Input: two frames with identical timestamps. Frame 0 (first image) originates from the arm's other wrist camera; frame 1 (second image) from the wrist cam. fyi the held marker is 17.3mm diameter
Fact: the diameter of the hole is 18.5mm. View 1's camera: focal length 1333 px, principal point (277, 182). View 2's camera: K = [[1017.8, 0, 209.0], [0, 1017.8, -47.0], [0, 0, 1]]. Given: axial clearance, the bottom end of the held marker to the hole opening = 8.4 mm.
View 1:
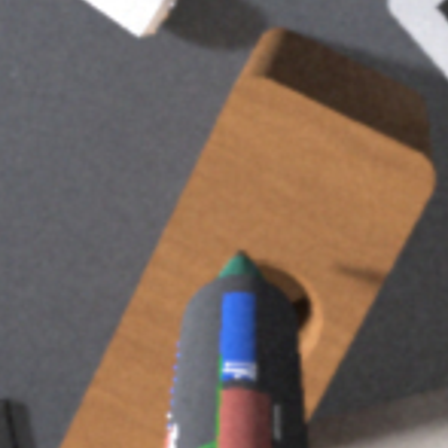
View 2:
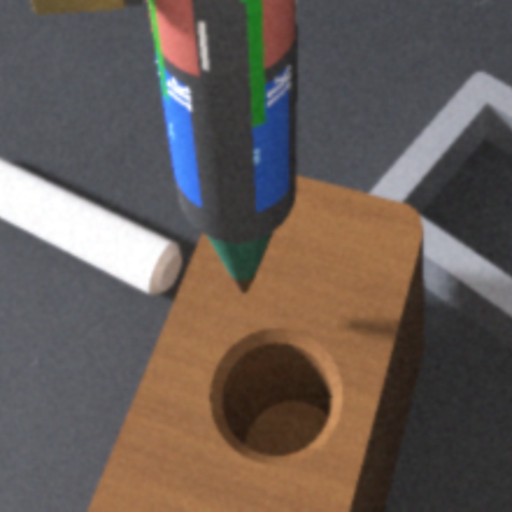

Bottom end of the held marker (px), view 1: (241, 254)
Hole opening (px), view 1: (261, 317)
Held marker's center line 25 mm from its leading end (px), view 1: (240, 309)
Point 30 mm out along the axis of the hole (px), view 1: (243, 387)
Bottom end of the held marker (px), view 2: (244, 288)
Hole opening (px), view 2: (275, 393)
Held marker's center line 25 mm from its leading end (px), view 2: (239, 214)
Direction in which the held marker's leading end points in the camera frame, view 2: [0.06, 0.69, 0.73]
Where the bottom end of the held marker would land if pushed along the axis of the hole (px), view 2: (250, 309)
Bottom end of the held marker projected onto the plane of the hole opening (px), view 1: (246, 238)
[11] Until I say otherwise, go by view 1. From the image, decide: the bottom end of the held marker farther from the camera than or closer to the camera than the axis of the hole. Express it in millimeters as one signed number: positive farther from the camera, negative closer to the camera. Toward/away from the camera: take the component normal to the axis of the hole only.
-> -13.7
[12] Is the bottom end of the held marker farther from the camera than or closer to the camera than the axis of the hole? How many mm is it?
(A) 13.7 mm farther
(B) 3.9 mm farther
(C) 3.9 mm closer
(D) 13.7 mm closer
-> D
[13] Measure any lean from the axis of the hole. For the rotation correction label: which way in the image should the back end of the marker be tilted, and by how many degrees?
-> Left, 6°
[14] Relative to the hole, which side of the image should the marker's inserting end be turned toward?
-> Right
